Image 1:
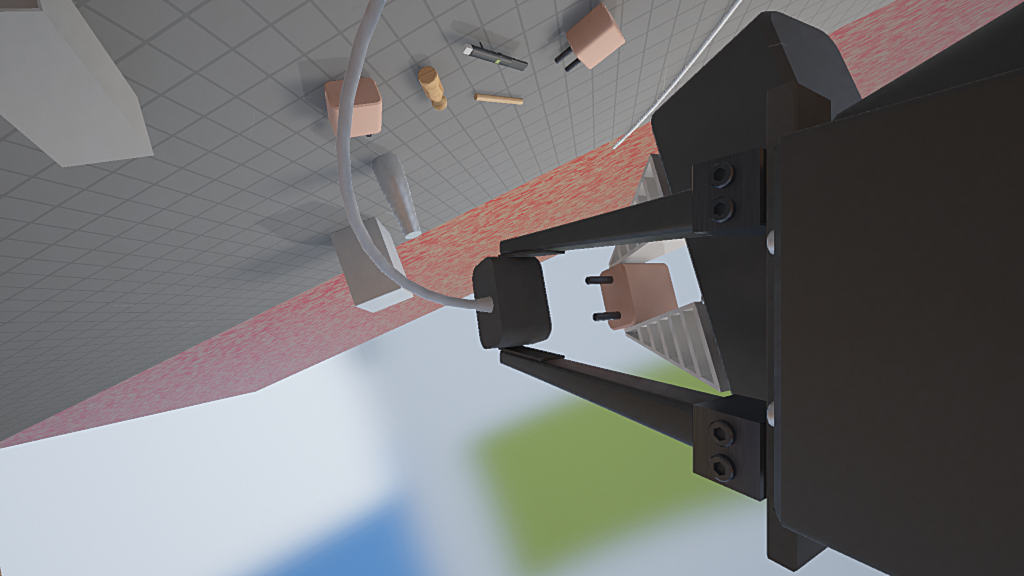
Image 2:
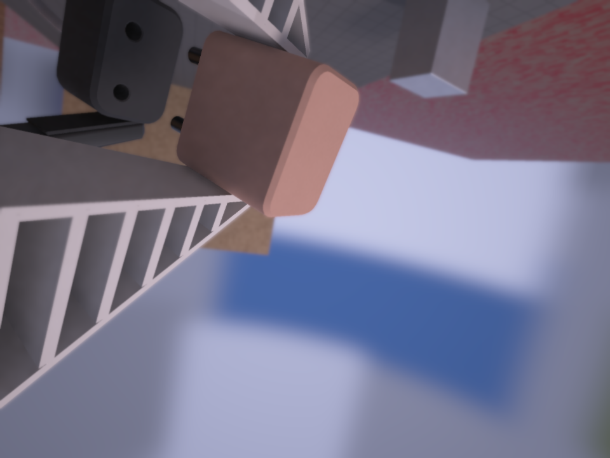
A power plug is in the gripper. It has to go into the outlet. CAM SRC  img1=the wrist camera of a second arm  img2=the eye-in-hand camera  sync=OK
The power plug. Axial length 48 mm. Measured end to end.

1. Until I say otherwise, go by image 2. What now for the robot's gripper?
It's lined up and straight, so guide it straight in.

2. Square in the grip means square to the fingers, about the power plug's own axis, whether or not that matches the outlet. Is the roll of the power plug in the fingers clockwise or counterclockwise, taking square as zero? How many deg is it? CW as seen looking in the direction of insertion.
2.2 deg counterclockwise

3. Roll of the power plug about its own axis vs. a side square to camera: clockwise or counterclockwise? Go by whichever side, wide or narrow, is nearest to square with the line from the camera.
Counterclockwise
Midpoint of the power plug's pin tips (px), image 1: [590, 298]
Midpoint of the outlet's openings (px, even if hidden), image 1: [539, 301]
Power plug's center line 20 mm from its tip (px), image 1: [621, 296]
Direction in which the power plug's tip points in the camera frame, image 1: [-0.90, 0.03, -0.44]
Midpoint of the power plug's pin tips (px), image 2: [184, 89]
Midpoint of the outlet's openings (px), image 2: [127, 63]
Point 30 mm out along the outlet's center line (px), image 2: [184, 90]
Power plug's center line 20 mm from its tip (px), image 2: [232, 112]
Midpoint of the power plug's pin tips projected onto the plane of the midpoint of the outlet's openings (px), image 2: [128, 62]
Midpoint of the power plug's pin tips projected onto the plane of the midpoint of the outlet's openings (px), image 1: [539, 301]
